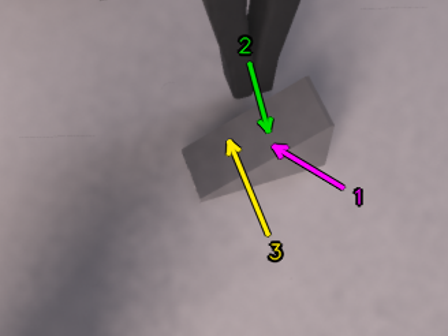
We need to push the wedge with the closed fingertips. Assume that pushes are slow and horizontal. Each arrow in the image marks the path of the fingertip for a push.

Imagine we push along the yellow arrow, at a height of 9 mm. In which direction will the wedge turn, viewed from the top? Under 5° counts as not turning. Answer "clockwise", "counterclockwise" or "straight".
clockwise
